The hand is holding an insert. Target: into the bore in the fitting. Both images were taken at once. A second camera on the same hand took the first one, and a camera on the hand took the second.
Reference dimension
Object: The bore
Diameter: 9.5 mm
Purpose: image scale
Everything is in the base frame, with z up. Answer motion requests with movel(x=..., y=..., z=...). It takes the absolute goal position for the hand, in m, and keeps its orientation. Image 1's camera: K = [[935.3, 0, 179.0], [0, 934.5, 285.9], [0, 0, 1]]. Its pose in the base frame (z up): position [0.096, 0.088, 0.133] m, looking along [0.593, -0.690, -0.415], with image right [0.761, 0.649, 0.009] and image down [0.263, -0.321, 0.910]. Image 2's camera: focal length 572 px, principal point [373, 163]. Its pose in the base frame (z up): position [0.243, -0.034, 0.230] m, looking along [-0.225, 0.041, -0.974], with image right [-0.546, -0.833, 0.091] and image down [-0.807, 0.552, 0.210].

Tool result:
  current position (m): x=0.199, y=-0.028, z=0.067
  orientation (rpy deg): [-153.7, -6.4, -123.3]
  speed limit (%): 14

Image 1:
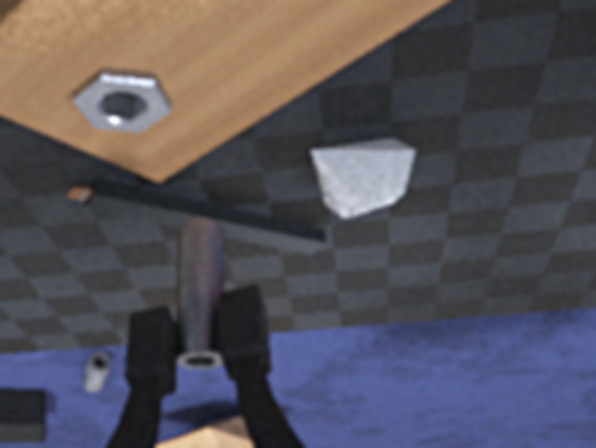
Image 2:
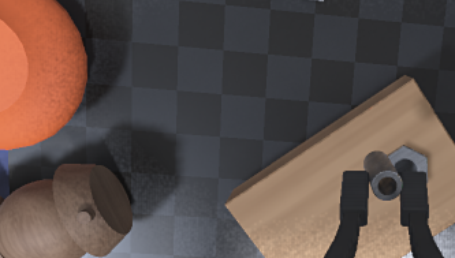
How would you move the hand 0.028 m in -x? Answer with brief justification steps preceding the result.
Now at x=0.199, y=-0.028, z=0.067
Move by x=-0.028, y=0.000, z=0.000
x: 0.199 - 0.028 = 0.171
y: -0.028 + 0.000 = -0.028
z: 0.067 + 0.000 = 0.067
Answer: movel(x=0.171, y=-0.028, z=0.067)

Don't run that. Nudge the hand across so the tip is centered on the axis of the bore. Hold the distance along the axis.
movel(x=0.185, y=-0.034, z=0.067)

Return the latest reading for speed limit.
14%
